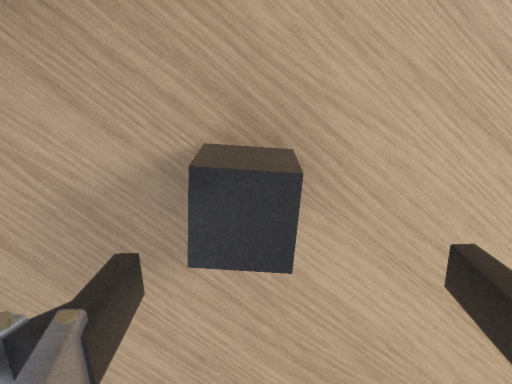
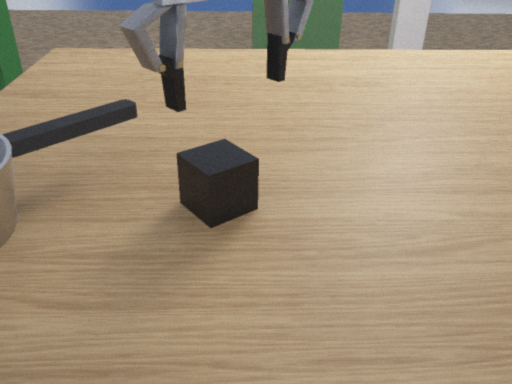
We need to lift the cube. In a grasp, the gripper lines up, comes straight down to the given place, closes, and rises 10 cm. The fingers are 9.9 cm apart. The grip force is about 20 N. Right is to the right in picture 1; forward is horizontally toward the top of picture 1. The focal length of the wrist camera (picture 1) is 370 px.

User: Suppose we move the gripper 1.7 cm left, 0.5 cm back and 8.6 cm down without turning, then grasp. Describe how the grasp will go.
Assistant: It's held firmly, and lifts cleanly.
